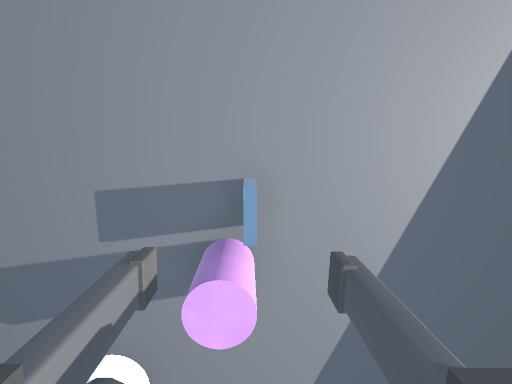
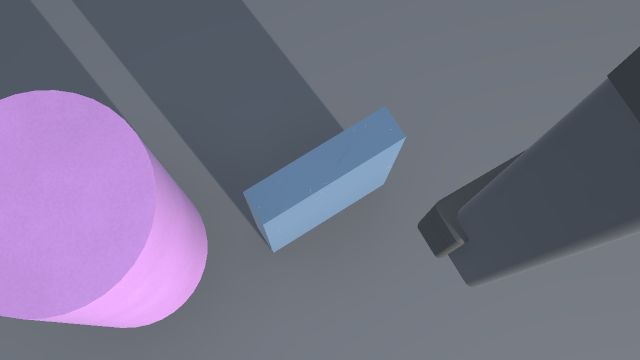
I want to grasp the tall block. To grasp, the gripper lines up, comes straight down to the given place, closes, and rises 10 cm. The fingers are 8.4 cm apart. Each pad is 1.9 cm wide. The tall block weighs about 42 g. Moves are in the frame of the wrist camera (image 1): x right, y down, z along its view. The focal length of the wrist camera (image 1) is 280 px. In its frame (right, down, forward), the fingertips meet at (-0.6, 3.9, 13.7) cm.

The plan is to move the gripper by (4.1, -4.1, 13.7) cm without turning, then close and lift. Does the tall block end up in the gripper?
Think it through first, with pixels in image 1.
Open fingertips: (248, 187) and (334, 190)
Their height above the table: 4.6 cm
Way in: a finger hits the tall block at (243, 203).
Answer: No
